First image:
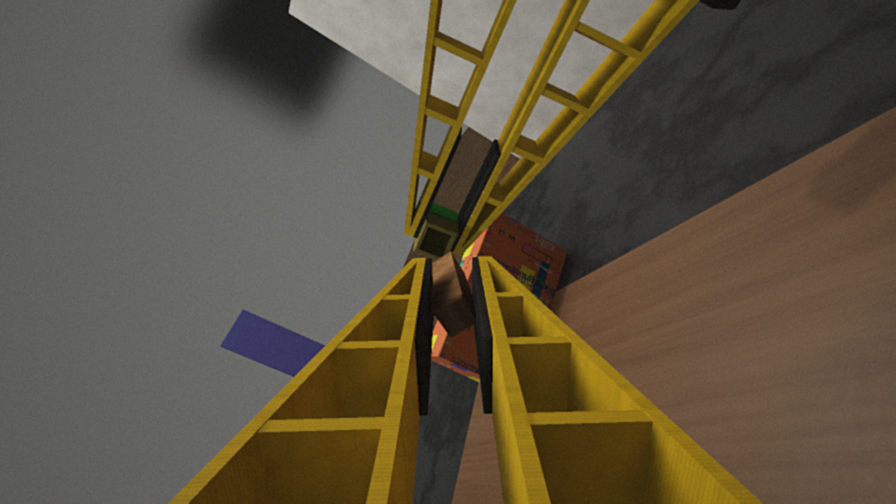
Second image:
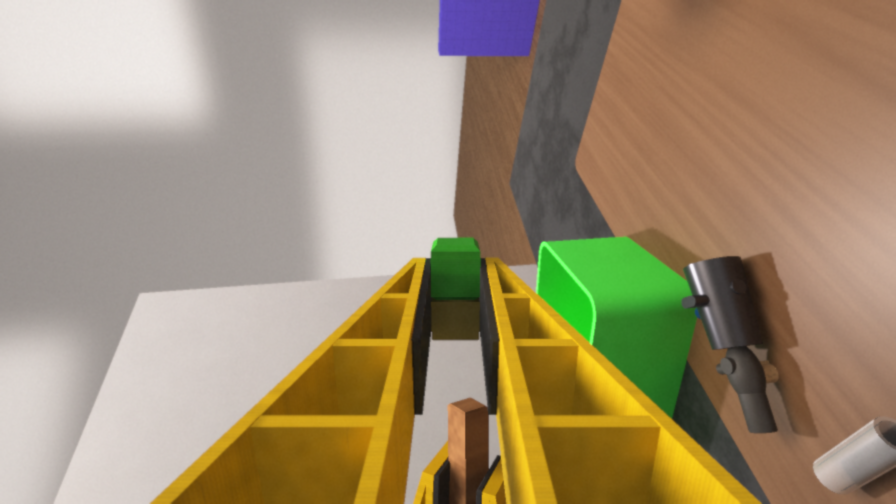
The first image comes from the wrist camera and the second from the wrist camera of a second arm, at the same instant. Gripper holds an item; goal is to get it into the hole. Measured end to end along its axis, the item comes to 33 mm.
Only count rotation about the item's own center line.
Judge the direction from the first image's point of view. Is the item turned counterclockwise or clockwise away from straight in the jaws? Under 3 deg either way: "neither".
Counterclockwise
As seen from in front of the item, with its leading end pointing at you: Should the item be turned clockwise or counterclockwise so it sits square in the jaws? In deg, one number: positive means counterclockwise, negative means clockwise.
+31
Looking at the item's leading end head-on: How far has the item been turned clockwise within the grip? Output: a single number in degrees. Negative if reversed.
+31
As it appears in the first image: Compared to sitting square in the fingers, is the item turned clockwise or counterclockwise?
Counterclockwise
